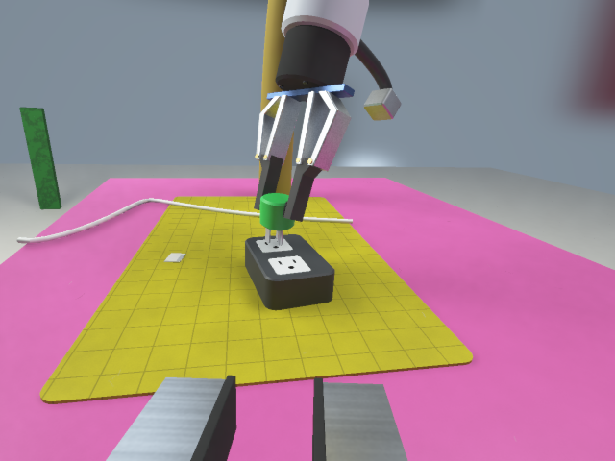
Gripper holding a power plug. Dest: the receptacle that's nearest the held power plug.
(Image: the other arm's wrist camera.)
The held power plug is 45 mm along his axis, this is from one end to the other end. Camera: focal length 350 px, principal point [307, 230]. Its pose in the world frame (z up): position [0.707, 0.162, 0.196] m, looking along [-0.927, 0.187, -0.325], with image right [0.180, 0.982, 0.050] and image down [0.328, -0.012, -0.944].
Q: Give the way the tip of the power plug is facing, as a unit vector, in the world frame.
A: [-0.07, -0.02, -1.00]

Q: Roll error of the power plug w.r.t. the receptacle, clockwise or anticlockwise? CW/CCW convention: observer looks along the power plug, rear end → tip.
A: anticlockwise

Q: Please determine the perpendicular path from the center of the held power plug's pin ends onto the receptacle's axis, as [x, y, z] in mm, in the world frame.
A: [4.8, -2.5, 0.0]

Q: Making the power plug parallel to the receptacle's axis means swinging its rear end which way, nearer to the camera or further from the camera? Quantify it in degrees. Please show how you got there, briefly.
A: If it were straight, the power plug would be seen about 69° from end-on
It's seen about 65° from end-on
Its rear end leans 69 - 65 = 4° nearer to the camera, so its tip points further from the camera
So: further, 4°

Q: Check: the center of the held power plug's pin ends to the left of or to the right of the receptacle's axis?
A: right

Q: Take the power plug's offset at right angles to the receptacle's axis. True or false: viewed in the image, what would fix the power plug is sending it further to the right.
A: False
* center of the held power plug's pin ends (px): [276, 242]
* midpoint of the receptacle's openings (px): [274, 244]
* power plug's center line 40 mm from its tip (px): [278, 202]
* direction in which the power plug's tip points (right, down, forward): [-0.08, 0.92, 0.39]
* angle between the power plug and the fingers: 22°
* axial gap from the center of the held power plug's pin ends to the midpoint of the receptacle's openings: 0.7 mm
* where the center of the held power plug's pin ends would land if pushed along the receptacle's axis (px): [276, 242]
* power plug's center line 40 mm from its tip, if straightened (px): [277, 202]
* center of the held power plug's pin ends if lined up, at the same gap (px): [274, 244]
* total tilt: 4°
